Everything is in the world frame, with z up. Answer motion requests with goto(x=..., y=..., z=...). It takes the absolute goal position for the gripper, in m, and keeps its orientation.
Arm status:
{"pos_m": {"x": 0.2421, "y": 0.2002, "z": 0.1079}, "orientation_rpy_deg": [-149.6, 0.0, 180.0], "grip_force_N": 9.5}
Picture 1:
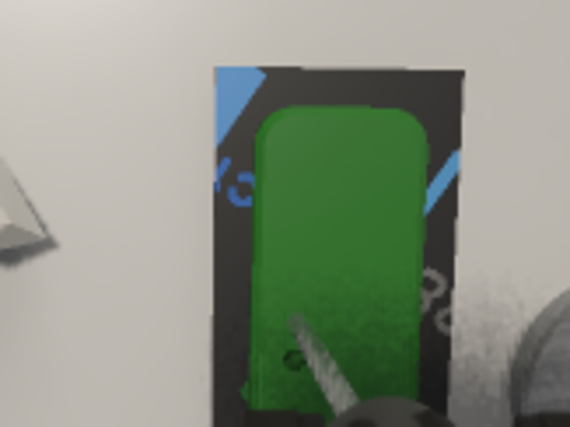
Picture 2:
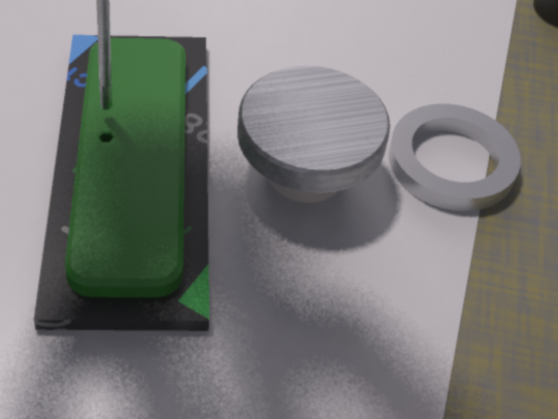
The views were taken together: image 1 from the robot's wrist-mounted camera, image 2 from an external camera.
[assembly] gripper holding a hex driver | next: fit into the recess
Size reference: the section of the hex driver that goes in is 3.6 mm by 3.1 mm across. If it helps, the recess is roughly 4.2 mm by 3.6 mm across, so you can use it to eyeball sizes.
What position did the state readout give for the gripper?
{"x": 0.2421, "y": 0.2002, "z": 0.1079}
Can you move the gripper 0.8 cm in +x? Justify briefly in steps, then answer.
Now at {"x": 0.2421, "y": 0.2002, "z": 0.1079}
Move by {"x": 0.0080, "y": 0.0000, "z": 0.0000}
x: 0.2421 + 0.0080 = 0.2501
y: 0.2002 + 0.0000 = 0.2002
z: 0.1079 + 0.0000 = 0.1079
Final answer: goto(x=0.2501, y=0.2002, z=0.1079)
